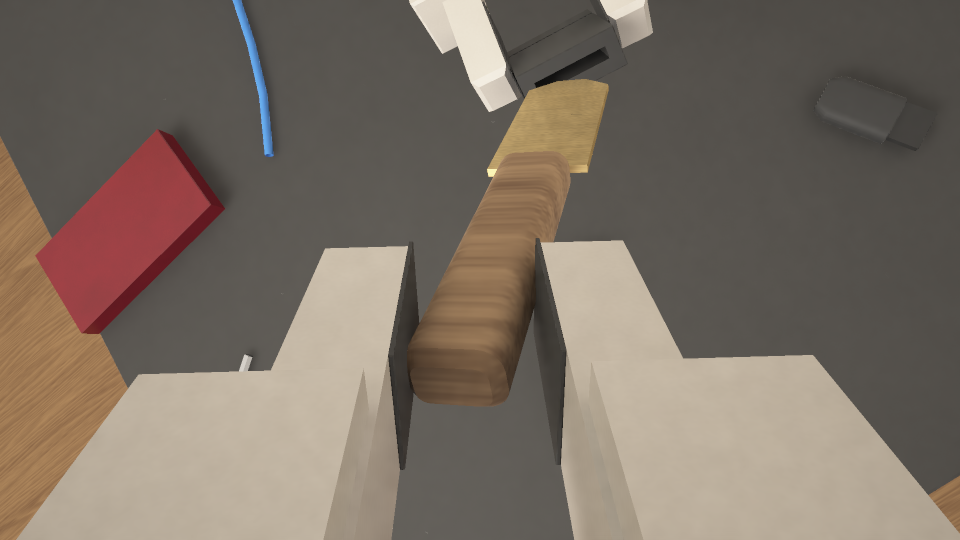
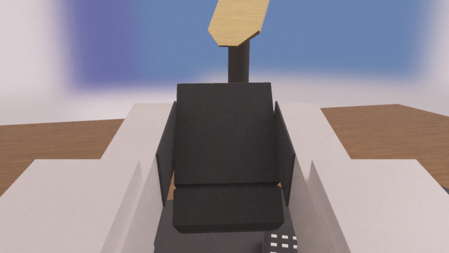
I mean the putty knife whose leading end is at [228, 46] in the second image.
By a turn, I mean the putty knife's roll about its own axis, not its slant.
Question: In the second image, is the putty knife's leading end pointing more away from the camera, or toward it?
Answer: Toward
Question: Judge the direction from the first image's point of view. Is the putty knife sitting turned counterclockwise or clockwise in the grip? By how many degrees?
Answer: Counterclockwise, 9°
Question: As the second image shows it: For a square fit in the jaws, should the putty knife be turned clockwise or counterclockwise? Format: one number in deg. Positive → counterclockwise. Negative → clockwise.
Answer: 9
